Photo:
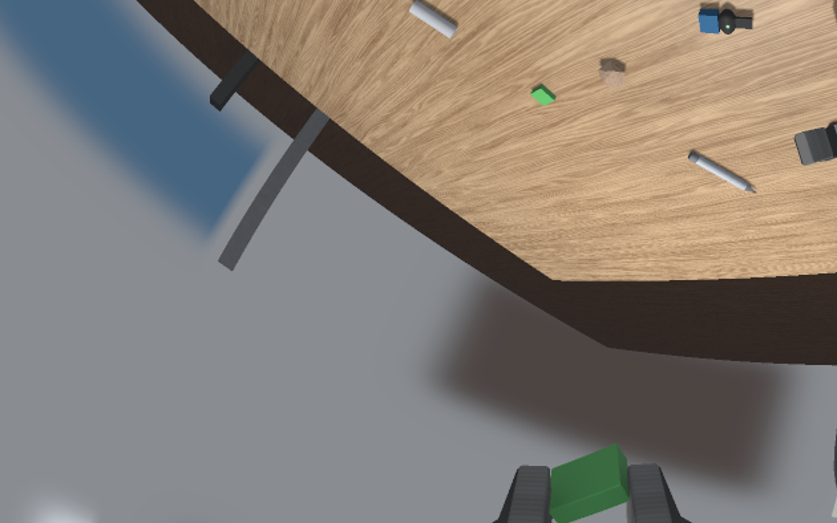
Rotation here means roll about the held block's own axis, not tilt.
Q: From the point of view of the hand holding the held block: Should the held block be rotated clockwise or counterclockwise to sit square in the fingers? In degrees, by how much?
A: Clockwise, 26.9°
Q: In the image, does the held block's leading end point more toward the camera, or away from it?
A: Away
